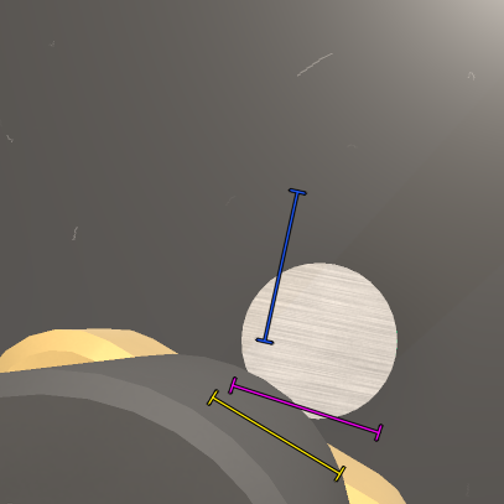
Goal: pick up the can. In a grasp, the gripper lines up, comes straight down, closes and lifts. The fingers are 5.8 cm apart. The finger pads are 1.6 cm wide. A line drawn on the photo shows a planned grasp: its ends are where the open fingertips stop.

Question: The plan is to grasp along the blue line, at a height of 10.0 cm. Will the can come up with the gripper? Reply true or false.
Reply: false
